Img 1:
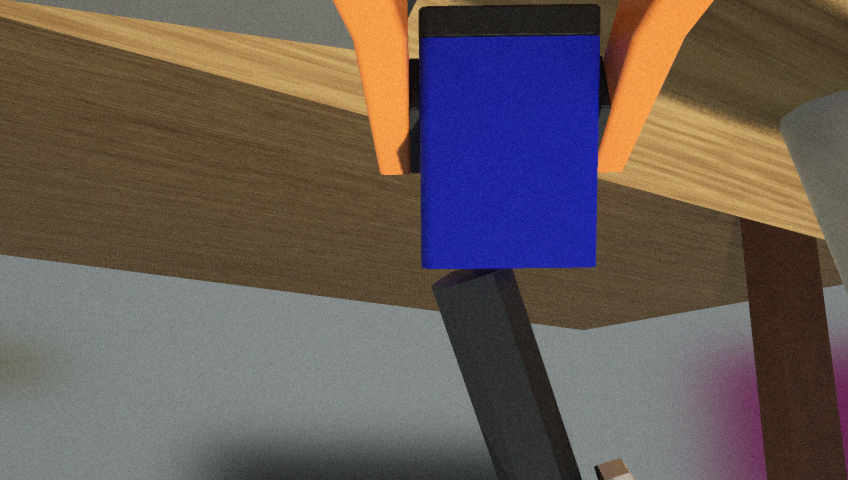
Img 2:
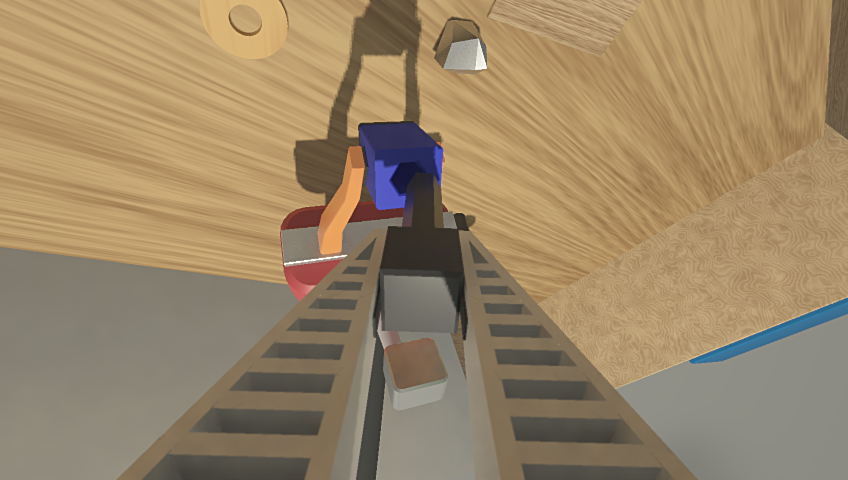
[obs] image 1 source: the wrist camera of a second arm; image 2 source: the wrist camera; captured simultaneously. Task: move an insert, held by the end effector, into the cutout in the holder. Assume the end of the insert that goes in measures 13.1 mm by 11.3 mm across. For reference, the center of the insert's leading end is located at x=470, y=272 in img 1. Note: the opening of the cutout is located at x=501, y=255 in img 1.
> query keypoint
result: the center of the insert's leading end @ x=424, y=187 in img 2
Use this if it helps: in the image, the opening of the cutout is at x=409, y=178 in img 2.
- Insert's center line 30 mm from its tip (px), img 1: x=527, y=443
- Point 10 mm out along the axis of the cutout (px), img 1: x=501, y=316
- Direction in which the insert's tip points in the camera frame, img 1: [-0.32, -0.94, -0.13]
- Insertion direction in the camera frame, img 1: [-0.01, -0.99, -0.13]
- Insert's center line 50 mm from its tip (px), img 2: x=421, y=260
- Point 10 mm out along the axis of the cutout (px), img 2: x=416, y=189
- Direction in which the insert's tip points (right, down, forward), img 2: [0.01, -0.52, 0.86]
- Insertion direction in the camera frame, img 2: [-0.30, -0.51, 0.81]
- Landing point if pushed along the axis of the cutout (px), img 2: x=422, y=184
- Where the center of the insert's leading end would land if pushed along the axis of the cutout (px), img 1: x=470, y=259
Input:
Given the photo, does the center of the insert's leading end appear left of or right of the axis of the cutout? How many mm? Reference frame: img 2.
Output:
Right, 5.1 mm
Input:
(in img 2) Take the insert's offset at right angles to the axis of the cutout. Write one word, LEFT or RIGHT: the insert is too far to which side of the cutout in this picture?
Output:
RIGHT
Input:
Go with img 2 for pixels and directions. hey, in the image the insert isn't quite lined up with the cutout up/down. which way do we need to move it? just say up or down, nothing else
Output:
up
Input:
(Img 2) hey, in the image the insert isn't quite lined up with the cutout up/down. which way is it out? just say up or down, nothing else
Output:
down
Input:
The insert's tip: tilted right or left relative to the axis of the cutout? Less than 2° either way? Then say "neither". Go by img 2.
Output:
Right
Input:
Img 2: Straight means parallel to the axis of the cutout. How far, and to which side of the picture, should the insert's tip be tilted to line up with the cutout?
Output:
18° to the left
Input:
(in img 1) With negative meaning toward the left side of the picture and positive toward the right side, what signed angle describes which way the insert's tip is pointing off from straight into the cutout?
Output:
-18°
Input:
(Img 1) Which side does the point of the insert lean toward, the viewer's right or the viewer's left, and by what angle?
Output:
The viewer's left, 18°
